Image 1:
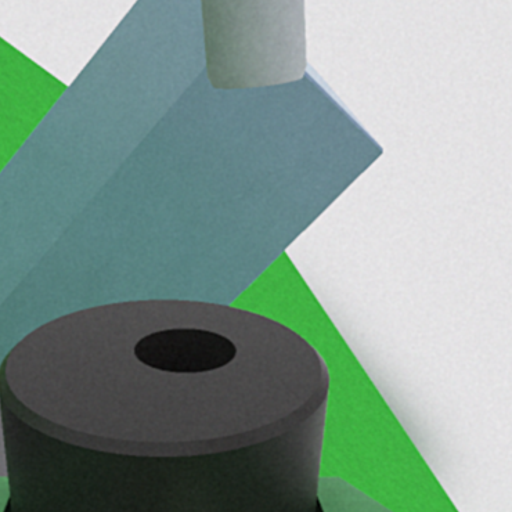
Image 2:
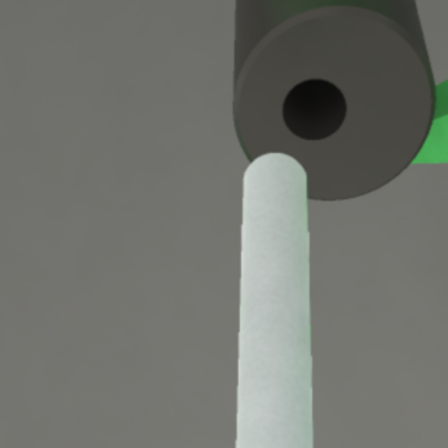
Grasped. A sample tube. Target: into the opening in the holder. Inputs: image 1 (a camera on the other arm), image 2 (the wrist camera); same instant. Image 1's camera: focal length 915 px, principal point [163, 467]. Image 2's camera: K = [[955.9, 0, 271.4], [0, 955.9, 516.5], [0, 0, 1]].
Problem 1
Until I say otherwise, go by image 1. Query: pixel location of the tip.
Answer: [257, 81]
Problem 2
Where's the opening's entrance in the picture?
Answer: [185, 349]
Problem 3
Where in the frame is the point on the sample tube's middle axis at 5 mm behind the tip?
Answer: [254, 25]
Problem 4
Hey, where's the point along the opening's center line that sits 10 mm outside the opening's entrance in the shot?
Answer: [186, 261]
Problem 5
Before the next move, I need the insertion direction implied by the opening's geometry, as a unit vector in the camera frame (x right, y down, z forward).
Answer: [0.00, 0.84, 0.54]
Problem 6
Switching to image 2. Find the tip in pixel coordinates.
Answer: [275, 176]
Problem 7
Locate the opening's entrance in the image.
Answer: [314, 110]
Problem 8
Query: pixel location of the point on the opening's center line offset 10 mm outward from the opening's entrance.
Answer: [316, 141]
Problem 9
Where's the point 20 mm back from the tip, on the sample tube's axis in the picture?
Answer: [275, 272]
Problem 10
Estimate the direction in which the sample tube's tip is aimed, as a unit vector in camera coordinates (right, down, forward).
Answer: [0.00, -0.86, 0.51]
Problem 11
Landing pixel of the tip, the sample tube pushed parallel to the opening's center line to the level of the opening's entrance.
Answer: [272, 89]
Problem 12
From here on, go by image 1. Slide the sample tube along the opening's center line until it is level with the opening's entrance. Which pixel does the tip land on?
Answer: [244, 332]
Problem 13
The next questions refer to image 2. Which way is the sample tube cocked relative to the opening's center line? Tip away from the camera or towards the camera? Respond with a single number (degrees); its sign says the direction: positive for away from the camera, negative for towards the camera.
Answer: -7.8
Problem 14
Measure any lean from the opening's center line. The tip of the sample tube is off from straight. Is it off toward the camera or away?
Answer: toward
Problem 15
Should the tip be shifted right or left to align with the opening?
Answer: Right
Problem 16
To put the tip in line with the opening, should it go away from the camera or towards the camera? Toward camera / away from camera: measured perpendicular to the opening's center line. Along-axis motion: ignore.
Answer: Away
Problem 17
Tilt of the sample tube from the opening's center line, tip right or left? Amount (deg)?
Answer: 1.5° right
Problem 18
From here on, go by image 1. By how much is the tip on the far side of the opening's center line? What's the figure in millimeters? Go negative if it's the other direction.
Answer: +4.8
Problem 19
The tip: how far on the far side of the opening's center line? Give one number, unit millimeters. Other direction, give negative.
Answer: +4.8
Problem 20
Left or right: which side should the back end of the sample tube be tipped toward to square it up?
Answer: Right
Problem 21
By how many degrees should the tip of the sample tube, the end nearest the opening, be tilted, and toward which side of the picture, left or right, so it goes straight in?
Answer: 6.7° to the left
